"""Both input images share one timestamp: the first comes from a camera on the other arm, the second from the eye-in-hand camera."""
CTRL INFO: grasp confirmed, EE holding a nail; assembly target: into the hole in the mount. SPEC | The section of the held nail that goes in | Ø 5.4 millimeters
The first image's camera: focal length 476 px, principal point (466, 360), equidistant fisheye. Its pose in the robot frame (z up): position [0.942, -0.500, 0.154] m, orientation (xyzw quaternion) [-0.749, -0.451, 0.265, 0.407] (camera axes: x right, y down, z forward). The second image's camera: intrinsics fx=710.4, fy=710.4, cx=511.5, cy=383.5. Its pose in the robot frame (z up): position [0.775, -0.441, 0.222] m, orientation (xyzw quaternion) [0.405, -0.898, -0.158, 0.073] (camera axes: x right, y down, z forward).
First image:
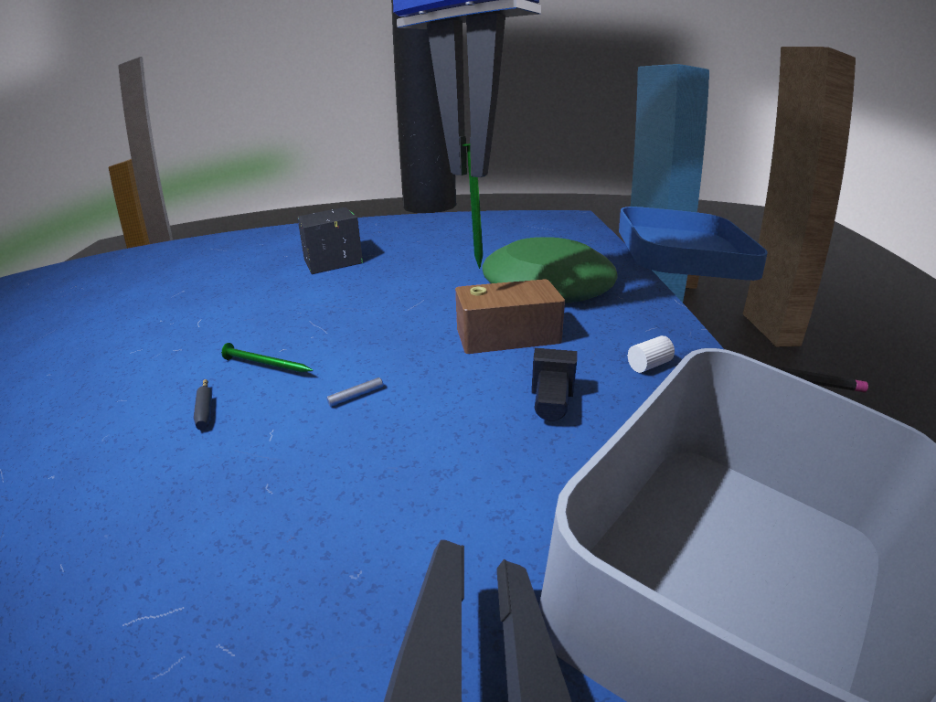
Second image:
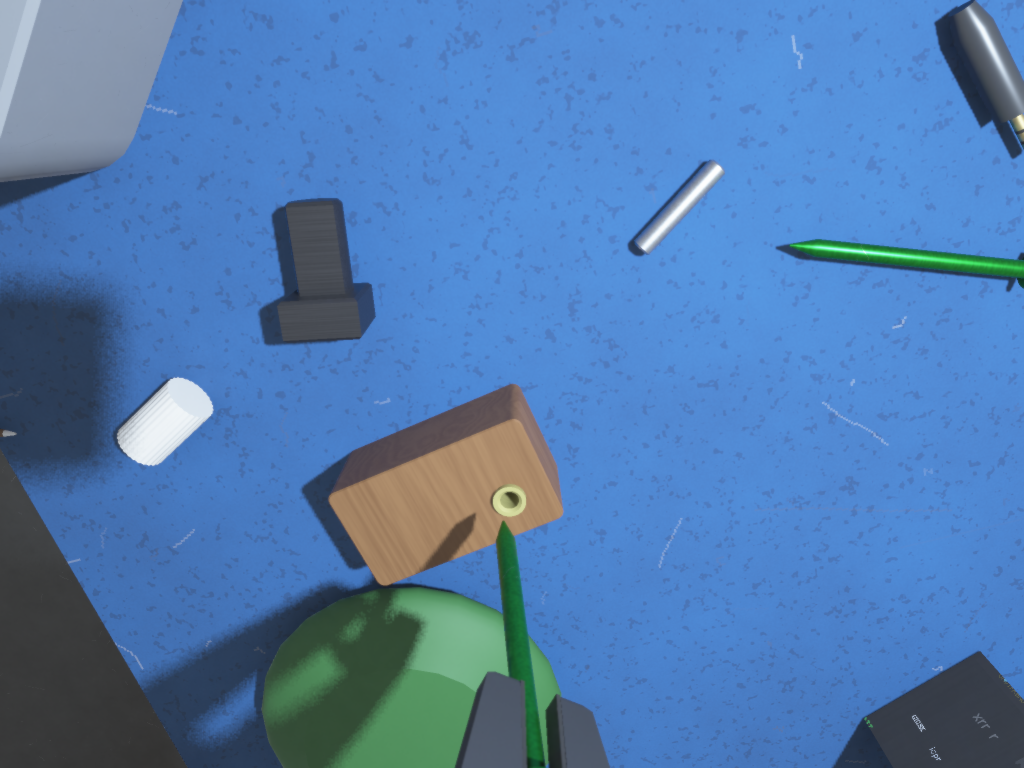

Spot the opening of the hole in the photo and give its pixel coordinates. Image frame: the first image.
(478, 289)
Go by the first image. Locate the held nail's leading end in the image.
(479, 268)
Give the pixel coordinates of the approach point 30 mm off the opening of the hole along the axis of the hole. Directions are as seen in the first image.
(477, 245)
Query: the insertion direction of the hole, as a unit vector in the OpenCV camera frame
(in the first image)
[0.03, 0.85, 0.53]
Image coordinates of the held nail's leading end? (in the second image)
(503, 521)
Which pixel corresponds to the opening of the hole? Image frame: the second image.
(509, 501)
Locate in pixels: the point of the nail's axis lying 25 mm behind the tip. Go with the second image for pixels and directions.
(510, 587)
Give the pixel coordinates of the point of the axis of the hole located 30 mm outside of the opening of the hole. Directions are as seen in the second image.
(509, 559)
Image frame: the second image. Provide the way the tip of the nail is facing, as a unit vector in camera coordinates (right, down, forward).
[-0.09, -0.49, 0.87]
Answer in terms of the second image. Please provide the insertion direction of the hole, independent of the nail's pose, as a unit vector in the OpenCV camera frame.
[0.00, -0.34, 0.94]
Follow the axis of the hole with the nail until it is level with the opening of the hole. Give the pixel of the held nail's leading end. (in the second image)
(503, 493)
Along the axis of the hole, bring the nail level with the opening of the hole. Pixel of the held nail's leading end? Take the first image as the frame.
(479, 291)
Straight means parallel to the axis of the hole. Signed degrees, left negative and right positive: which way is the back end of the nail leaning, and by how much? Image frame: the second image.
+4.9°
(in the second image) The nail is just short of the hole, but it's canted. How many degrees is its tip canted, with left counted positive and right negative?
+4.9°
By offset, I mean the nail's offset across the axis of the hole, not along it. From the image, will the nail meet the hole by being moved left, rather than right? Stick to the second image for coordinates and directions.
No
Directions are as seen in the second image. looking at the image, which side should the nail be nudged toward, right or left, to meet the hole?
right
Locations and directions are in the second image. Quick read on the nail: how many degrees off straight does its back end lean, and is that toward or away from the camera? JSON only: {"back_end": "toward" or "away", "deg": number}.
{"back_end": "away", "deg": 9.3}
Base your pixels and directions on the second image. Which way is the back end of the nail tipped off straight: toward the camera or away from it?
The back end is tipped away from the camera.
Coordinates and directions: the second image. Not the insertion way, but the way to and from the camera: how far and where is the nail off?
2.7 mm too close to the camera
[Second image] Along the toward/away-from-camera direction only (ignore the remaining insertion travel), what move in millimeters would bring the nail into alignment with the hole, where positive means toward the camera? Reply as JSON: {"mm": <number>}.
{"mm": -2.7}
